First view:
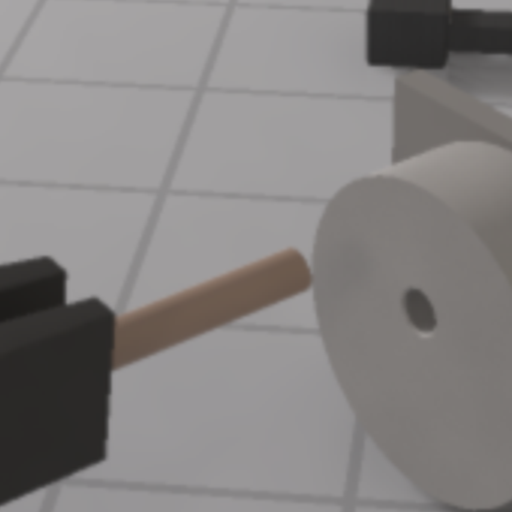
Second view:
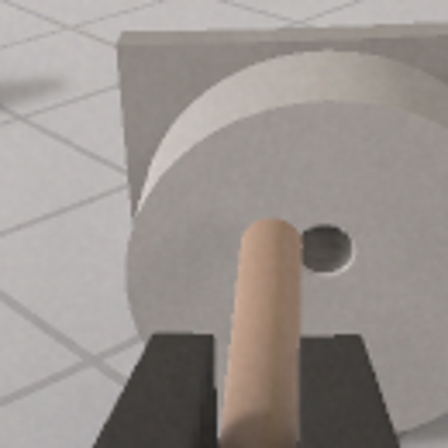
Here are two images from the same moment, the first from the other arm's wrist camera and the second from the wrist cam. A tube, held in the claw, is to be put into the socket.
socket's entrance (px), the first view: (418, 312)
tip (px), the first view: (297, 269)
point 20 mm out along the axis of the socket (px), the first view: (307, 361)
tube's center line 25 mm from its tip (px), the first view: (143, 332)
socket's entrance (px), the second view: (324, 251)
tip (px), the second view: (271, 244)
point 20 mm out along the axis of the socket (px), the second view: (326, 342)
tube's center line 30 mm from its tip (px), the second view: (261, 418)
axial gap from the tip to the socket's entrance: 17.6 mm
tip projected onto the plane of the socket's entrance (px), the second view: (276, 171)
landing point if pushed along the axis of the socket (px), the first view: (396, 229)

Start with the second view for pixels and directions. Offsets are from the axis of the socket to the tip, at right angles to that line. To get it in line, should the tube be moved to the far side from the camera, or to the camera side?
To the far side from the camera, 10.9 mm.

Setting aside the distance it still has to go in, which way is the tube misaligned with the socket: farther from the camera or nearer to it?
Nearer

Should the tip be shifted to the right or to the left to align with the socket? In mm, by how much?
right, 5.9 mm

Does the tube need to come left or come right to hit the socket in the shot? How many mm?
Right, 5.9 mm
